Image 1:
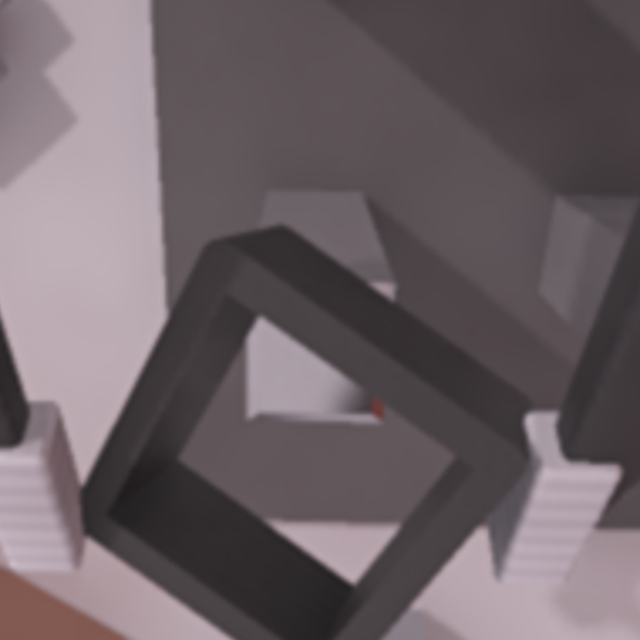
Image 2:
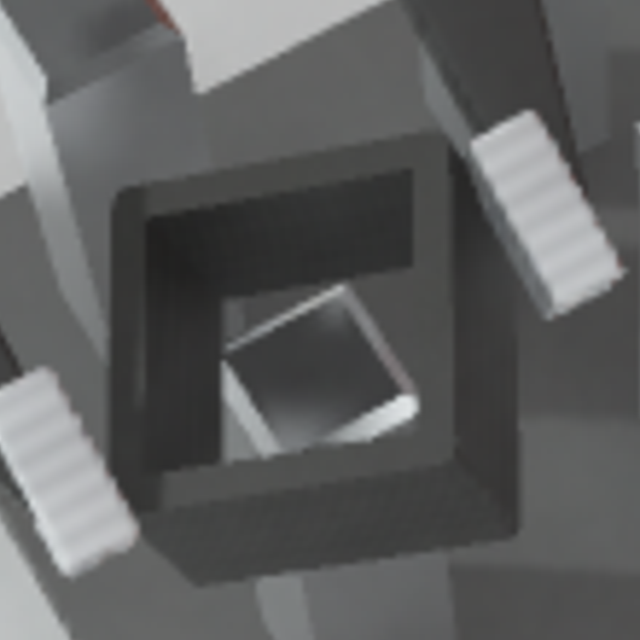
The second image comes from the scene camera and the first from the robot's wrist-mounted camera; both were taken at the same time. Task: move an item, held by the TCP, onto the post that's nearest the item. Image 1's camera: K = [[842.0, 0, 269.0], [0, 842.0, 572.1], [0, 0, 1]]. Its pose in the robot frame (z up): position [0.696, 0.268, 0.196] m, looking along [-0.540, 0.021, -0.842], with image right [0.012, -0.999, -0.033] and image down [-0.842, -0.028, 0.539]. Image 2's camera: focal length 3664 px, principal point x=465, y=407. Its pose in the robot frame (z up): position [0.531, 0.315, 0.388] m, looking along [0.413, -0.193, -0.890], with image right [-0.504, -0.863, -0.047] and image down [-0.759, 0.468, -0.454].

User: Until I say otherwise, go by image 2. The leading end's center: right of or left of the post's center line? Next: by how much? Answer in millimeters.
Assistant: Right, 2.8 mm

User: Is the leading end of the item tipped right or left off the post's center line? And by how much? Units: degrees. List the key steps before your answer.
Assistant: Leading end at x=351, y=401
10 mm back along its center line: x=307, y=353
If it were straight, that would be at x=342, y=345
The difference has a component of 35.8 px left
At about 12.44 px/mm, that's 35.8 / 12.44 = 2.9 mm
Its tail end leans asin(2.9 / 10) = 17° that way, so its leading end points right
Final answer: Right, 17°

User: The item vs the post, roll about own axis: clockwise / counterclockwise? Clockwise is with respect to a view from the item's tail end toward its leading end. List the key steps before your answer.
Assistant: Across its leading end, its midline runs from x=189, y=428 to x=518, y=374
Matched to the post, that would run from x=209, y=504 to x=494, y=299
So it's rolled about 30° clockwise
Final answer: Clockwise

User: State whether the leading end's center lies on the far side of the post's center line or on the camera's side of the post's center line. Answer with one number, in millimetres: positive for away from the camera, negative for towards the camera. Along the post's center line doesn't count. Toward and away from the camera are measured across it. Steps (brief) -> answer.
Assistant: Image 2: leading end at x=351, y=401, post at x=312, y=374
Image 1: leading end at x=323, y=437, post at x=318, y=359
Let g be the gap along the axis, d the offset away from image 2's camera, and s the offset to the right in image 2
s ≈ 2.8 mm
In image 2 it looks -2.8 mm out along the axis: 0.47 g + 0.88 d - 0.01 s = -2.8
In image 1 it looks 7.5 mm out along the axis: 0.32 g - 0.85 d + 0.42 s = 7.5
Solving: g = 4.7 mm, d = -5.7 mm
Final answer: -5.7

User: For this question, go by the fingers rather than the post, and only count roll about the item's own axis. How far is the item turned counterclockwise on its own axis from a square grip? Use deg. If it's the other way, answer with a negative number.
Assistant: -30

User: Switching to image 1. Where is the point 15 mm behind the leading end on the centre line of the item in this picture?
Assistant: x=279, y=488

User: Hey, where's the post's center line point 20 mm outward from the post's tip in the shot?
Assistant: x=322, y=441

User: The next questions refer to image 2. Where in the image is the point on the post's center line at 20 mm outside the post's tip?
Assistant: x=291, y=259

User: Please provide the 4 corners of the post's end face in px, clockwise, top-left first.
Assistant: x=221, y=355, x=338, y=293, x=404, y=394, x=286, y=458

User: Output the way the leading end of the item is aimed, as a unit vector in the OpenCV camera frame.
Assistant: [0.33, 0.39, 0.86]

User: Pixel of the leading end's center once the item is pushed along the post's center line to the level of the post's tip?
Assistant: x=355, y=427

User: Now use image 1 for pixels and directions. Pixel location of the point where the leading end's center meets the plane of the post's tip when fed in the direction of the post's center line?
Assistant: x=322, y=418
